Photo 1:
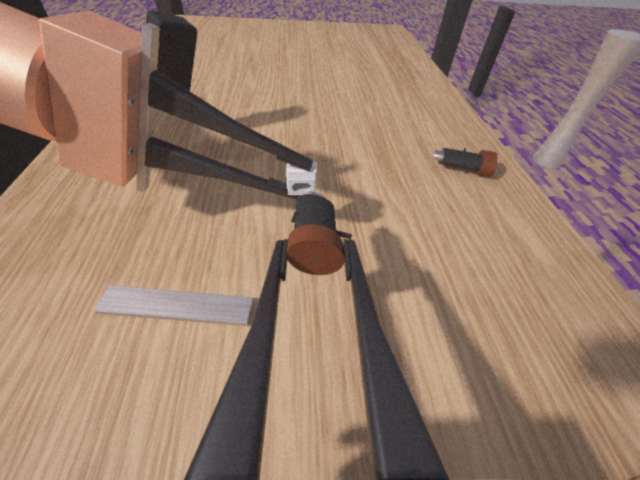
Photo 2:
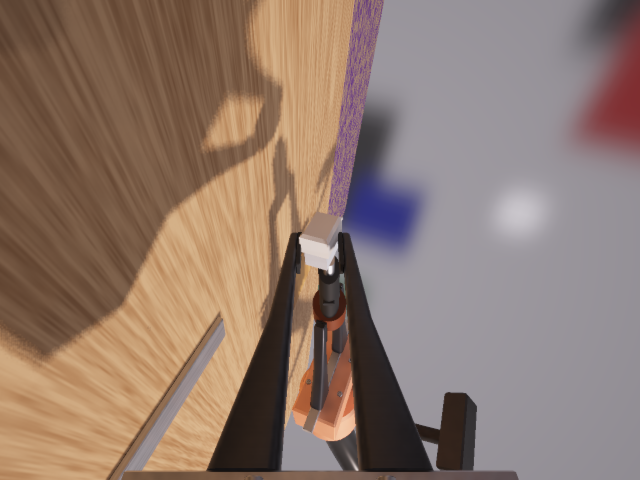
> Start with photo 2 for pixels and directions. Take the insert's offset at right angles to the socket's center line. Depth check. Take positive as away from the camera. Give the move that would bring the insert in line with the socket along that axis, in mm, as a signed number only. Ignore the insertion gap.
-9

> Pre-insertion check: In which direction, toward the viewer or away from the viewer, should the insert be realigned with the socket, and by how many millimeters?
Toward the viewer, 9 mm

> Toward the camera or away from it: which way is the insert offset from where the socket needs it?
Away

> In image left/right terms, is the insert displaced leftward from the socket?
No

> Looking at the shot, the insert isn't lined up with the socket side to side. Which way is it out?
Right

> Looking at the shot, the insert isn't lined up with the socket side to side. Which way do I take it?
Left
